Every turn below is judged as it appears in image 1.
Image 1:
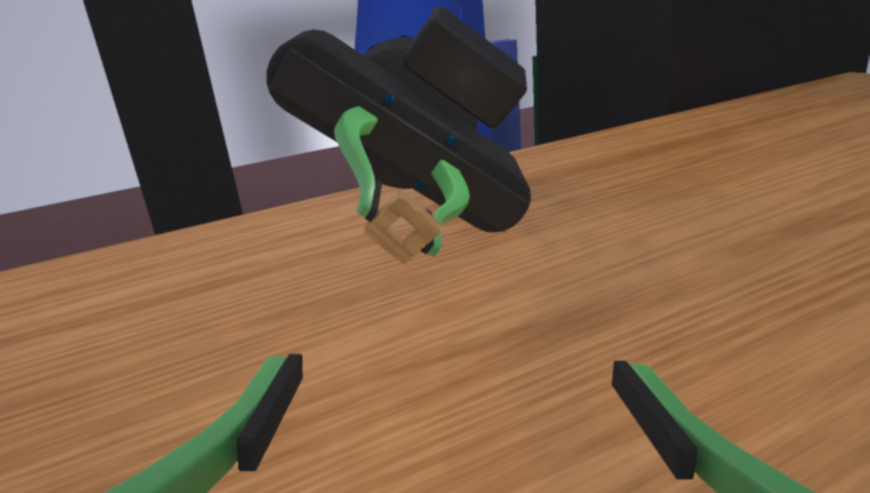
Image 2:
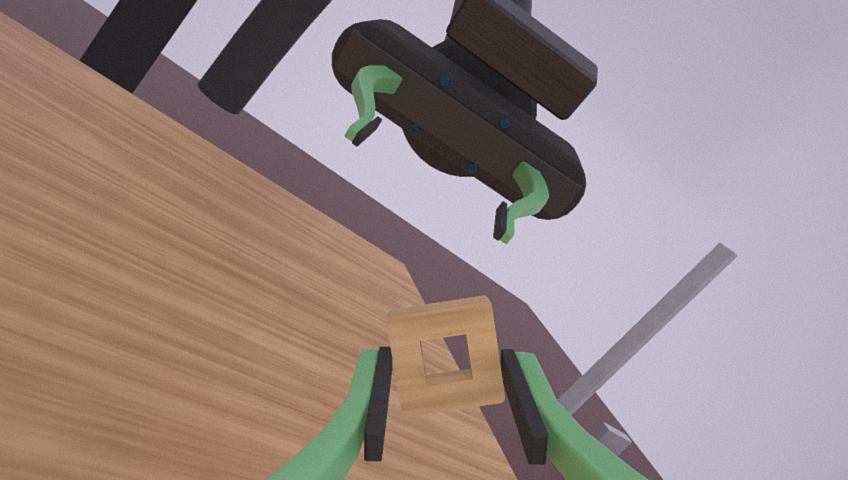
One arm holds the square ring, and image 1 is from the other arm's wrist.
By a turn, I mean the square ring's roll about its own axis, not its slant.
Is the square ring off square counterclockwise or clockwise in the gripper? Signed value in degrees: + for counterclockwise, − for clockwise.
-10
